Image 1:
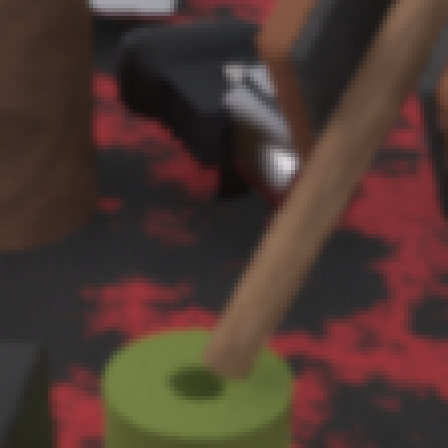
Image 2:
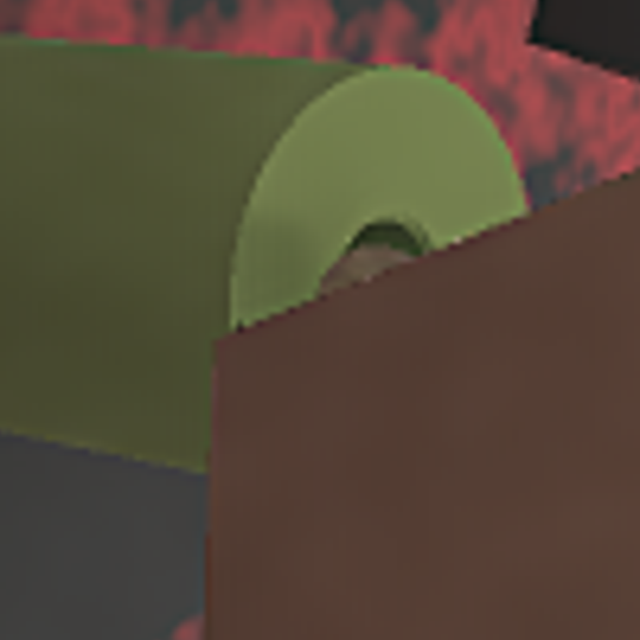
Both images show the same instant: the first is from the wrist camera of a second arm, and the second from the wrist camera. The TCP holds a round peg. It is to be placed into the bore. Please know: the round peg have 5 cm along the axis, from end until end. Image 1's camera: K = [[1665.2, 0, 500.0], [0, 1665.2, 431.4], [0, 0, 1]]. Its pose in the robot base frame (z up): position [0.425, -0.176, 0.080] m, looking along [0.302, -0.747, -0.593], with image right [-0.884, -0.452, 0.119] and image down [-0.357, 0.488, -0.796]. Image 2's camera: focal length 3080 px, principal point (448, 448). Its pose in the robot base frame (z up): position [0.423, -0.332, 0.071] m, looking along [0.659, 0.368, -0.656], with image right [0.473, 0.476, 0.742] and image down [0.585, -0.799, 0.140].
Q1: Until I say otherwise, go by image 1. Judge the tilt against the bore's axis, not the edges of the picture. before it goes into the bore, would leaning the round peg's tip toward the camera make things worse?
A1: yes

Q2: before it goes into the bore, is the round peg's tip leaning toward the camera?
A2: yes

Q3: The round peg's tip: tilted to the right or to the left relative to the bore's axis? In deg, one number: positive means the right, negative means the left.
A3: -25

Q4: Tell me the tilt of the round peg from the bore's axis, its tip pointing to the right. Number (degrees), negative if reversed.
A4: -25

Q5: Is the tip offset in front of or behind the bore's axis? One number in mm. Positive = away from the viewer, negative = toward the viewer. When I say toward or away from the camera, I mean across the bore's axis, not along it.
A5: 1

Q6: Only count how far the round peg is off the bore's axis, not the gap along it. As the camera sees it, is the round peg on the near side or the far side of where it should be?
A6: the far side

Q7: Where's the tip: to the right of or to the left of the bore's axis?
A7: Right

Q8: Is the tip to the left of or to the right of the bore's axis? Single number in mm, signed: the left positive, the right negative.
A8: -2
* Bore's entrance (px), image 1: (199, 381)
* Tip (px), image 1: (224, 365)
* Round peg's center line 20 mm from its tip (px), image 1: (323, 189)
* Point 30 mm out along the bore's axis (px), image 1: (203, 89)
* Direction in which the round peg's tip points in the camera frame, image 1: [-0.51, 0.77, 0.37]
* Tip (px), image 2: (371, 306)
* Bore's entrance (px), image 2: (388, 287)
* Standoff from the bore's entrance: 1 mm
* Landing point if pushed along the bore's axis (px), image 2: (346, 302)
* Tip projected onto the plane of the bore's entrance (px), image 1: (224, 377)
